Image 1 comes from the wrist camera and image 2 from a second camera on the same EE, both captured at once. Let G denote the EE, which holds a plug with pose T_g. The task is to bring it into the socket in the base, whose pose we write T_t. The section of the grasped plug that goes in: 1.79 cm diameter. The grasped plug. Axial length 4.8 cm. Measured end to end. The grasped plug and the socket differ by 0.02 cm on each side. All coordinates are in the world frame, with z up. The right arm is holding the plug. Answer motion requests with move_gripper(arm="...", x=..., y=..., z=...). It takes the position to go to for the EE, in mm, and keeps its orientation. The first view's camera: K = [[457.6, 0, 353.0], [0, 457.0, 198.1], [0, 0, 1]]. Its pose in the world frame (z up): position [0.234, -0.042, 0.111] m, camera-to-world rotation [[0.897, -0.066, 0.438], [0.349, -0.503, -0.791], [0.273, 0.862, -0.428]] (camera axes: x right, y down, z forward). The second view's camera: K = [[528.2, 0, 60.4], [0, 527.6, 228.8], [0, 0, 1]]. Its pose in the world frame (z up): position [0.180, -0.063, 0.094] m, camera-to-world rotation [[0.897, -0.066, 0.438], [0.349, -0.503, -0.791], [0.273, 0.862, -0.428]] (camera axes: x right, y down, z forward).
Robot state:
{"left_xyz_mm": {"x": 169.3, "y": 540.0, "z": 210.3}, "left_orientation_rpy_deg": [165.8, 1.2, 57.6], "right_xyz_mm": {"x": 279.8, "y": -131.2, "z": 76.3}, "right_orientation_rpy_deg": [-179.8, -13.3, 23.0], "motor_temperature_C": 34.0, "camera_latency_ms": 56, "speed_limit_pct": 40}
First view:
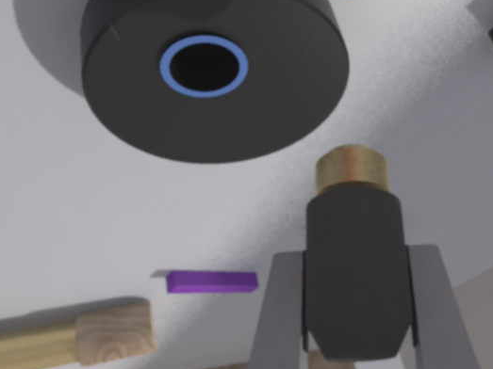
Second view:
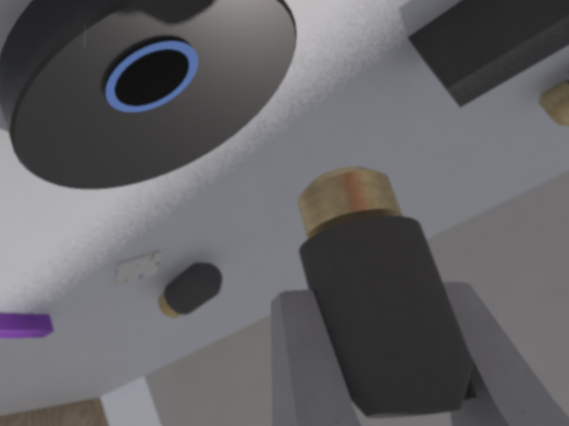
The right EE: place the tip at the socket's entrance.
move_gripper(arm="right", x=250.0, y=-138.9, z=41.0)
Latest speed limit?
40%
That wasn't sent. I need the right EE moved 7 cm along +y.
move_gripper(arm="right", x=279.8, y=-61.2, z=76.3)
